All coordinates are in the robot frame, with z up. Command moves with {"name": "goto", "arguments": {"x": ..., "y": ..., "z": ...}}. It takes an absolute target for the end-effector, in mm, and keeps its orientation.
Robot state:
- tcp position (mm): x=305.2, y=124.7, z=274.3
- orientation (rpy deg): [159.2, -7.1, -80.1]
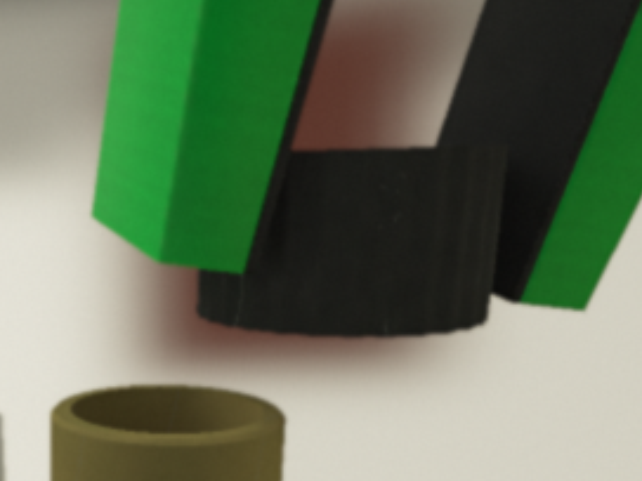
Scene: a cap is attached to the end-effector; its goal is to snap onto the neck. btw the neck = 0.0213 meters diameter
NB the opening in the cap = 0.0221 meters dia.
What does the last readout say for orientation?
[159.2, -7.1, -80.1]
